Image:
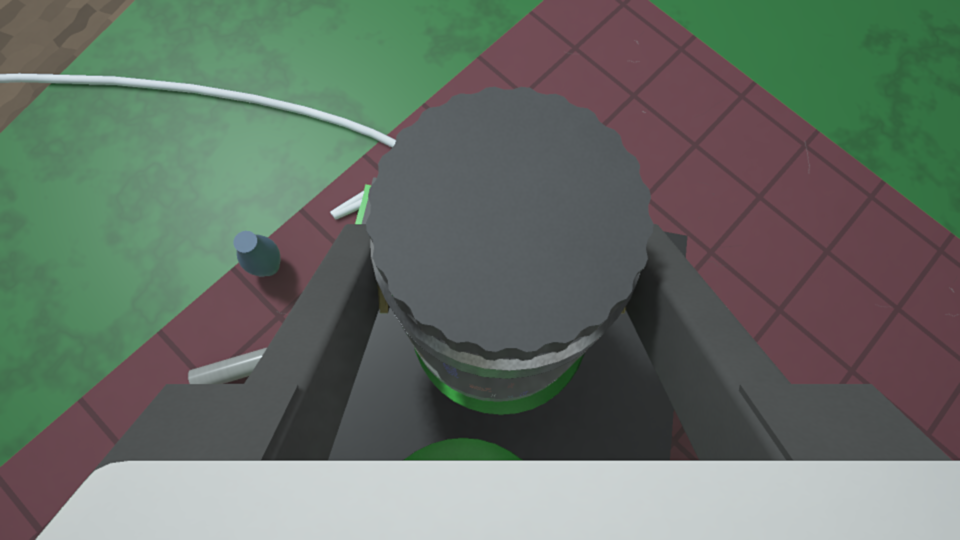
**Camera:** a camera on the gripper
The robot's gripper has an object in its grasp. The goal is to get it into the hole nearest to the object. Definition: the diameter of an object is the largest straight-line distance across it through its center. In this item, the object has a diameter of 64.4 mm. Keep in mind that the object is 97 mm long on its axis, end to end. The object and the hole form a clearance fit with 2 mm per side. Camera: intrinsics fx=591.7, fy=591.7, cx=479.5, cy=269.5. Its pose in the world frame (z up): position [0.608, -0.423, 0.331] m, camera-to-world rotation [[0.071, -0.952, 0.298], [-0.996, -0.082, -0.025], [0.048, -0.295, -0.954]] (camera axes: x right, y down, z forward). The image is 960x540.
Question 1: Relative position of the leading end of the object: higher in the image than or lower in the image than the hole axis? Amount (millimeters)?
1.7 mm higher
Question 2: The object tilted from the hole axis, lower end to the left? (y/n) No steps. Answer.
no
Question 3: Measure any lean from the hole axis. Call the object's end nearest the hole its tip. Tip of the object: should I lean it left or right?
Left.
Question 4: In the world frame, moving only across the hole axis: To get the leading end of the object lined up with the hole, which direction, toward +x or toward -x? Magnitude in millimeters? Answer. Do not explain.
1.5 mm -x
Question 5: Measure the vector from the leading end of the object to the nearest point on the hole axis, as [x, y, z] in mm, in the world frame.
[-1.5, -2.1, 0.0]
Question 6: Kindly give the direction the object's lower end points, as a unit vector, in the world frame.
[0.00, -0.05, -1.00]
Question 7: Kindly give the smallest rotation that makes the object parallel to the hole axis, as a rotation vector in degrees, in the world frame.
[3, 0, 0]
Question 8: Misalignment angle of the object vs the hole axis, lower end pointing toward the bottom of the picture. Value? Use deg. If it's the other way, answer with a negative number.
0
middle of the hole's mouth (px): x=500, y=322
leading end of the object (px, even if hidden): x=496, y=313
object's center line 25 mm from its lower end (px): x=499, y=296
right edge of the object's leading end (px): x=578, y=313
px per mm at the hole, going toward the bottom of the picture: 2.6
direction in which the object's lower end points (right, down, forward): [0.00, 0.30, 0.95]
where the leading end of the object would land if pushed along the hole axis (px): x=495, y=318
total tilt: 3°
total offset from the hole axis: 2.6 mm
